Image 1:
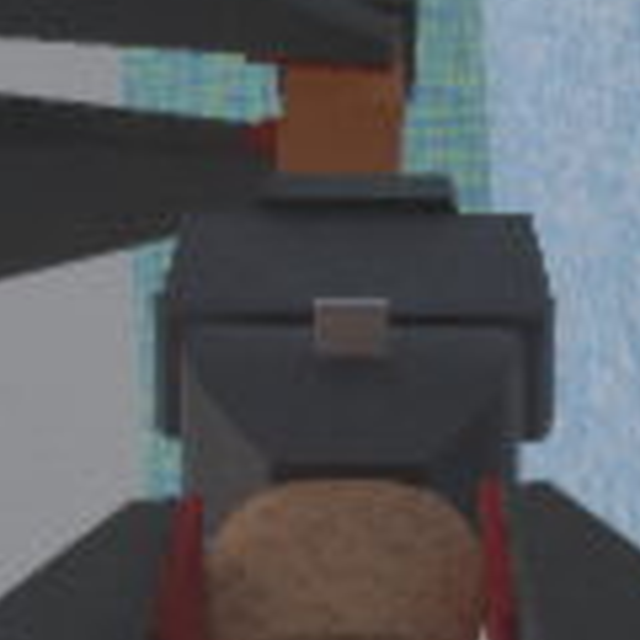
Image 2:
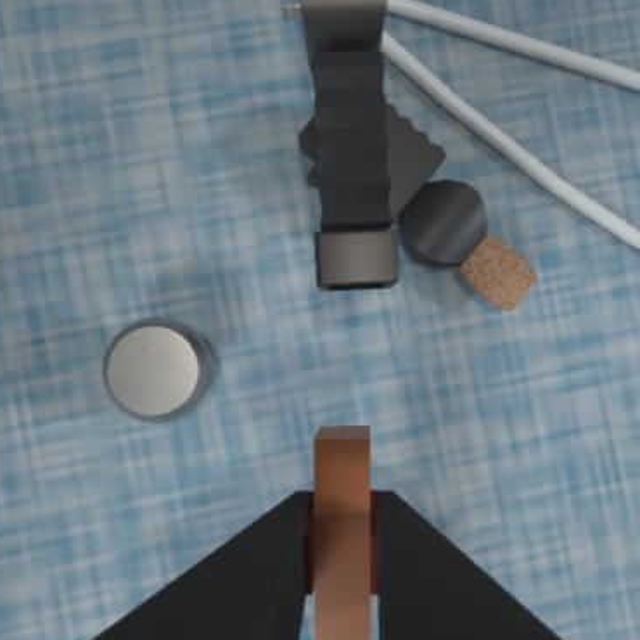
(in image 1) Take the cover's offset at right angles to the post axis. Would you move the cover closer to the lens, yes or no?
Yes
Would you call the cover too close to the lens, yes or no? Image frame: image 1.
No
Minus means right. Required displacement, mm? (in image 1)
3 mm
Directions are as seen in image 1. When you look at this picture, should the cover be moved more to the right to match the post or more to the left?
left
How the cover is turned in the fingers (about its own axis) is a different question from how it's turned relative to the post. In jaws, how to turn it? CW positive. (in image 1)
-3°
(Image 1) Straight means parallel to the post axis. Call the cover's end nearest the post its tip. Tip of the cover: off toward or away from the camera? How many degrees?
Away, 3°
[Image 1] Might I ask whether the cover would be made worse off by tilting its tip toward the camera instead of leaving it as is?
No
